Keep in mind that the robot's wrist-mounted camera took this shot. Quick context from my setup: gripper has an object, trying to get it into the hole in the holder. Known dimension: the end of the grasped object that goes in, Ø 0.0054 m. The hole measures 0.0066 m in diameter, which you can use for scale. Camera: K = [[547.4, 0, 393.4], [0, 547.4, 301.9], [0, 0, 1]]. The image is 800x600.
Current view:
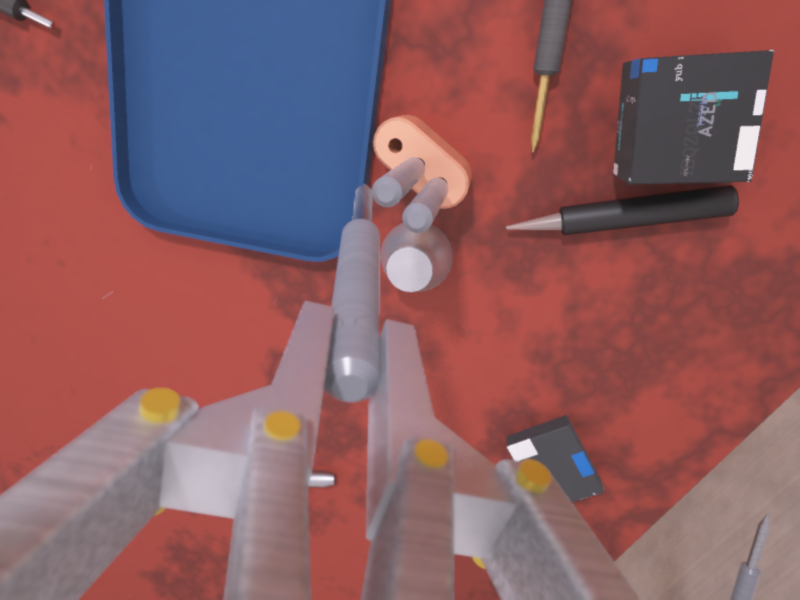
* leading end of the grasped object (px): x=364, y=184
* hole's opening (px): x=395, y=145
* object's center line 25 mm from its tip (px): x=362, y=215
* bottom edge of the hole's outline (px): x=395, y=153
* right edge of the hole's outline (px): x=402, y=145
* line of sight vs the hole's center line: 12°
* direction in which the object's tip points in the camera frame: [-0.02, -0.53, 0.85]
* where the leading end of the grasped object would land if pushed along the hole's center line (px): x=403, y=158
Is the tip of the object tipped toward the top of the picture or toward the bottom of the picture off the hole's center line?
up
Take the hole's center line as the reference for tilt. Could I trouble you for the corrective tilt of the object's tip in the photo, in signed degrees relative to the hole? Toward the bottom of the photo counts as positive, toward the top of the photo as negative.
+11°
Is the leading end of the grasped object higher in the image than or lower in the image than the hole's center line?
lower
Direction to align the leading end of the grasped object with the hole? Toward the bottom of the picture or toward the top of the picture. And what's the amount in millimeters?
5.7 mm up
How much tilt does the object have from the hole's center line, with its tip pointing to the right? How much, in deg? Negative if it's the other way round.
-12
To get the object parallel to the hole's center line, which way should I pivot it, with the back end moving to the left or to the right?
left
